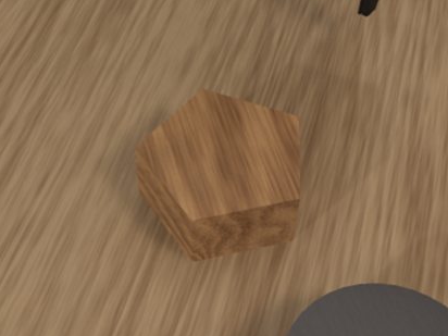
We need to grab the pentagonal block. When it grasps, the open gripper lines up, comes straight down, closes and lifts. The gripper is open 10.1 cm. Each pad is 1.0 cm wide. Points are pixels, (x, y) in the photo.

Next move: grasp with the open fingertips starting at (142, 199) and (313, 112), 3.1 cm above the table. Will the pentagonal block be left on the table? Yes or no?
No
